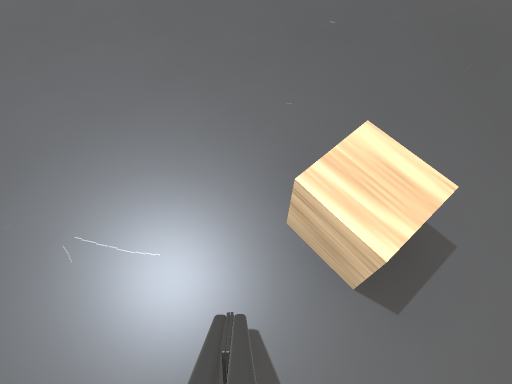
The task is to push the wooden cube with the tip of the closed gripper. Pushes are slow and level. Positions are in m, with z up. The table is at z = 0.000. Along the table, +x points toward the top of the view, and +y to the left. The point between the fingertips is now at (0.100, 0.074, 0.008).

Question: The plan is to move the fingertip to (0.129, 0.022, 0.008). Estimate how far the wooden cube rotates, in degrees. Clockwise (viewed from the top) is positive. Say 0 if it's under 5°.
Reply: -28

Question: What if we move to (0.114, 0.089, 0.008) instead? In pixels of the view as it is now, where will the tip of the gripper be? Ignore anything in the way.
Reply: (191, 291)

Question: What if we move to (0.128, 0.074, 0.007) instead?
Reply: (234, 255)

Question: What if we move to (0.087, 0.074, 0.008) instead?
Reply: (229, 375)
